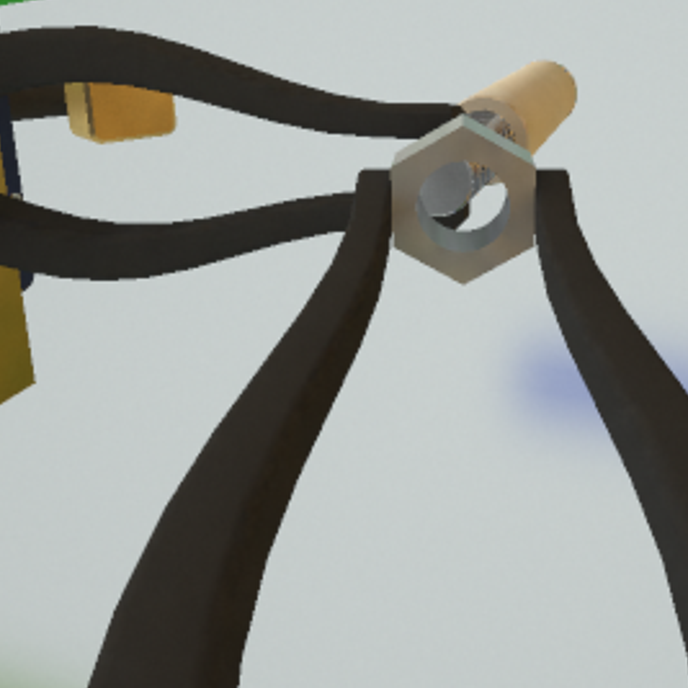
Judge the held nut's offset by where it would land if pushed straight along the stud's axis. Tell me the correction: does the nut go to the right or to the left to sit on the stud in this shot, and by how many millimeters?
To the left, 7 millimeters
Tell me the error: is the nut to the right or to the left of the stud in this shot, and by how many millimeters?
To the right, 7 millimeters
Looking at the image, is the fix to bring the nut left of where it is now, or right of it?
The fix is to bring it left.
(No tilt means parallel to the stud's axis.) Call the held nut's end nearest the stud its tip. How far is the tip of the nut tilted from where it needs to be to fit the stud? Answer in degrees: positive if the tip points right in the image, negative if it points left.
-14.3°
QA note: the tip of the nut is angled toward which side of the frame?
Left
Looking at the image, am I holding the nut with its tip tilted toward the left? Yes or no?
Yes
